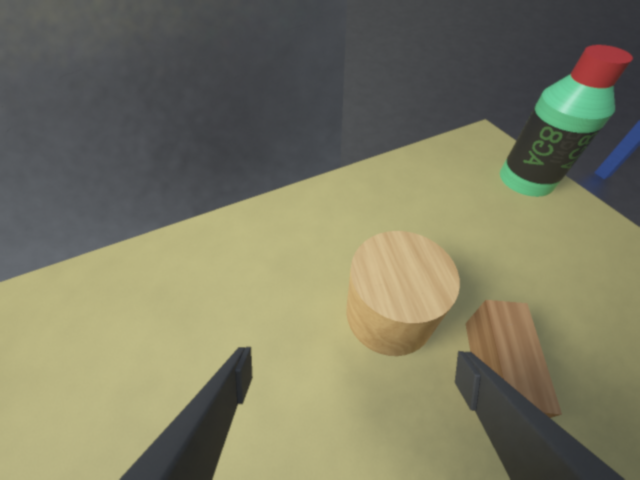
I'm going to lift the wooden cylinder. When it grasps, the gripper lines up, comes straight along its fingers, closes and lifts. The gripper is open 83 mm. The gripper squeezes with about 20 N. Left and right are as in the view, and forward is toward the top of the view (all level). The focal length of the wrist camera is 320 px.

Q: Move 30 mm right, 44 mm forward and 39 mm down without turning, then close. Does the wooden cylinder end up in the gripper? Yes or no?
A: Yes
